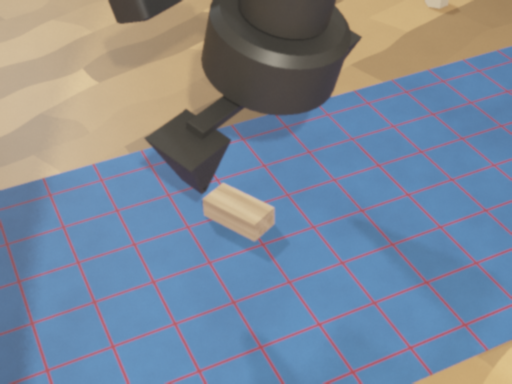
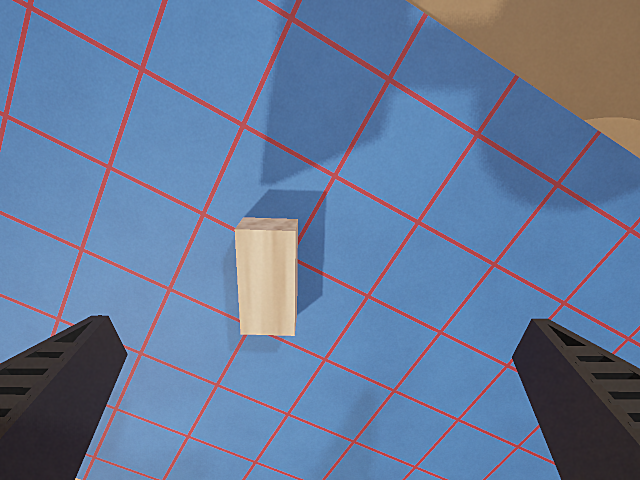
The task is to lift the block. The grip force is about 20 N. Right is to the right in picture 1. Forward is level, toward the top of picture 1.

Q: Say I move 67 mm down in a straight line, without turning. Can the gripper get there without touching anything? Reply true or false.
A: false
